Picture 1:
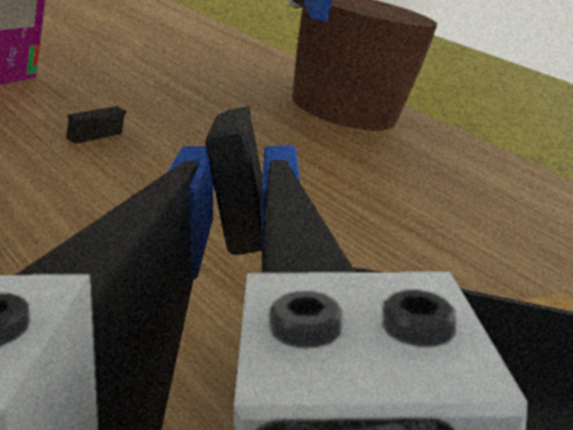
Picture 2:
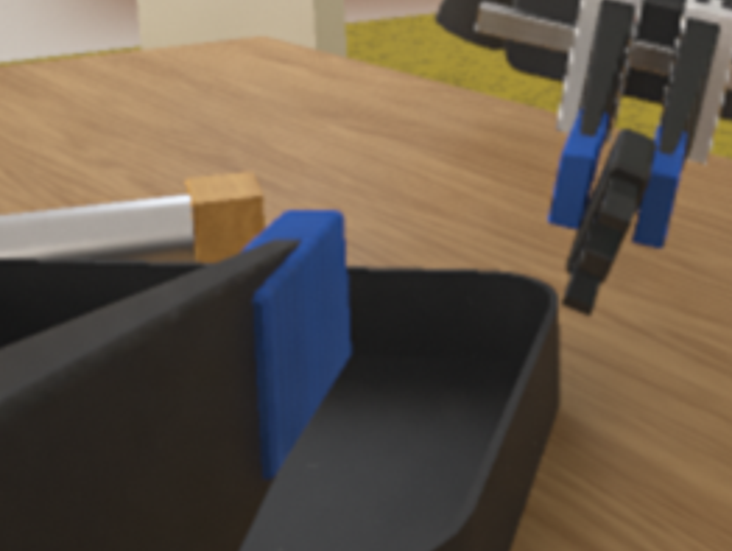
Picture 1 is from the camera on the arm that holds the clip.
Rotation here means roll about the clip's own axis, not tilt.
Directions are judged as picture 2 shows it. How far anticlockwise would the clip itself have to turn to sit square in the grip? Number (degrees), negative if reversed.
10
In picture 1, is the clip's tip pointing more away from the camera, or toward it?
Away
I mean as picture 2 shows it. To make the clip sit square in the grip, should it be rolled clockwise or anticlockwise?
Anticlockwise
